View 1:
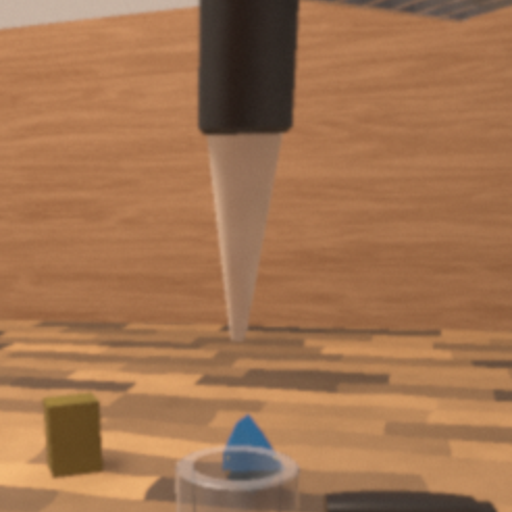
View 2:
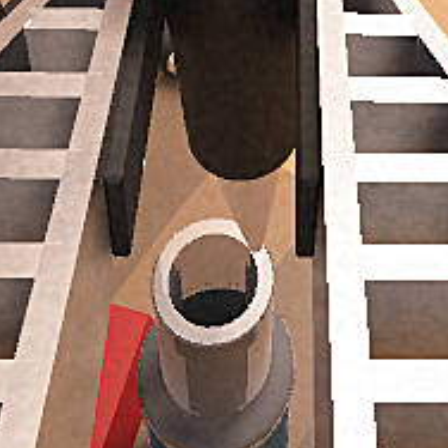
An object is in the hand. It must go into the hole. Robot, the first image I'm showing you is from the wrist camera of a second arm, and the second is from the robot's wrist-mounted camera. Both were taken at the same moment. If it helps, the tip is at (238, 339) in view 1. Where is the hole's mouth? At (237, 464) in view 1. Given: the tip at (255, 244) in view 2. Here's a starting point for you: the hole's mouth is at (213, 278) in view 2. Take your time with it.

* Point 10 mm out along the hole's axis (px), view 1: (237, 408)
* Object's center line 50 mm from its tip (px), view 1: (248, 11)
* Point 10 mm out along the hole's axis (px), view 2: (212, 252)
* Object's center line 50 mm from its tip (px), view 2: (236, 54)
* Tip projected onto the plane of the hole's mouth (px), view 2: (254, 299)
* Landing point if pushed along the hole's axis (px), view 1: (237, 450)

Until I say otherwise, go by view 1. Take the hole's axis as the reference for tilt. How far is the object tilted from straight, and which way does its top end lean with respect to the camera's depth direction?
3 degrees, top end toward the camera

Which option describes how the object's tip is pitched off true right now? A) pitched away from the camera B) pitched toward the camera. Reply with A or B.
A

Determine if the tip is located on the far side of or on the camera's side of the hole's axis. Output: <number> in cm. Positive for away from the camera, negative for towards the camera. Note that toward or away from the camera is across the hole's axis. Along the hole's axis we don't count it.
+0.78

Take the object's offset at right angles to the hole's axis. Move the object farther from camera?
No

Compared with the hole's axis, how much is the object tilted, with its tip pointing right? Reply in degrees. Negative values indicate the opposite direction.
-1
